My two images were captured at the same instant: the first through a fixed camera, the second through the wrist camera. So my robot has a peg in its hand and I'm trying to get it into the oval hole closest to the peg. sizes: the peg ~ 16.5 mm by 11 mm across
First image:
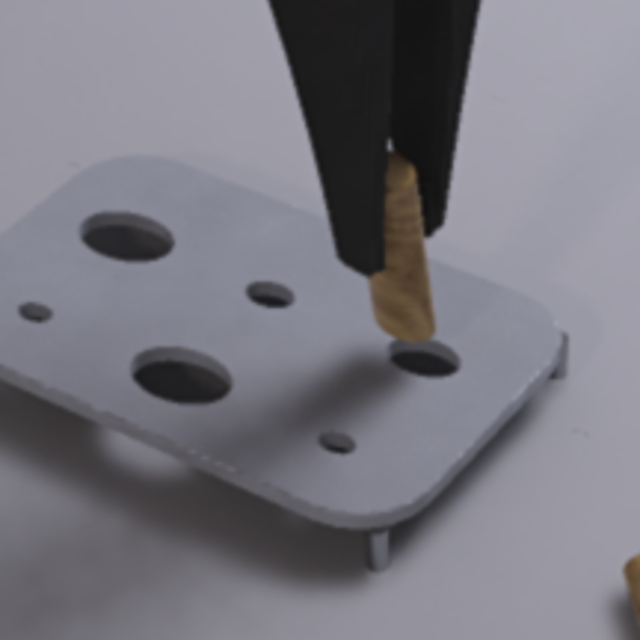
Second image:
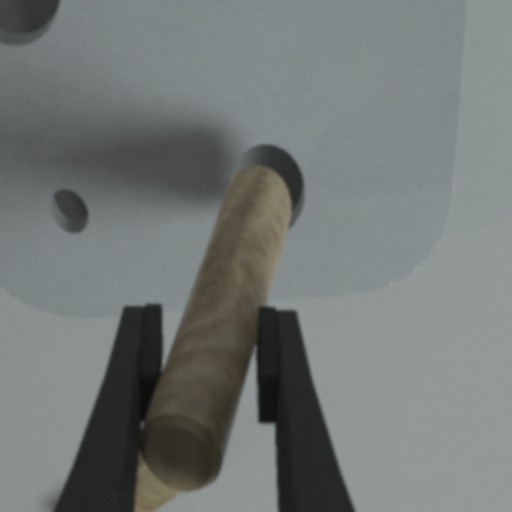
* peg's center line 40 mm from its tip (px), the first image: (387, 205)
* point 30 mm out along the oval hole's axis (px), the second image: (274, 303)

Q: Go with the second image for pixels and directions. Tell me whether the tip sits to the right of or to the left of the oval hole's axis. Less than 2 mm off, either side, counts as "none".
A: none
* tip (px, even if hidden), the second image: (258, 203)
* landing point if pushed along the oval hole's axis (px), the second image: (257, 173)

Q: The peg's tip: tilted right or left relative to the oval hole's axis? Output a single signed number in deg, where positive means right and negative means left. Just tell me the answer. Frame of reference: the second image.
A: 13

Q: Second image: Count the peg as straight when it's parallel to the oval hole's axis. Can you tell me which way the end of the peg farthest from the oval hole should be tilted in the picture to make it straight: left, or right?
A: Right
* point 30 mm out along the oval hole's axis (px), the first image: (421, 250)

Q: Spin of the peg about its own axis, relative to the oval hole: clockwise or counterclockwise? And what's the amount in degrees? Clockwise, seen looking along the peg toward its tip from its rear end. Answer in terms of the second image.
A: clockwise, 8°

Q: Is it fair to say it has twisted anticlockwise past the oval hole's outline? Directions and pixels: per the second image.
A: No

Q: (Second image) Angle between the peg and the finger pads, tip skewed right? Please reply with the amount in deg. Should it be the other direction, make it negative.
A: 12

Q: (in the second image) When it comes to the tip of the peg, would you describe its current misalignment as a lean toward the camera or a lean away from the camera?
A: Toward
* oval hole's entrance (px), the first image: (423, 356)
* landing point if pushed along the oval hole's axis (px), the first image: (405, 354)

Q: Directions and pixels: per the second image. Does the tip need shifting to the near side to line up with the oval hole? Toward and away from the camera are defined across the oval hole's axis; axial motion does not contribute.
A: no

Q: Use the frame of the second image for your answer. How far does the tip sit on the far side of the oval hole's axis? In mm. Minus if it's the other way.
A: -3.8
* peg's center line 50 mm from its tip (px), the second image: (183, 443)
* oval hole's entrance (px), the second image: (267, 192)
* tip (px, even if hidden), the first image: (405, 322)

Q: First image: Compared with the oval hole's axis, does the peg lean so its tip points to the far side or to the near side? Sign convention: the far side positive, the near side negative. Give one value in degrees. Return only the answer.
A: 13
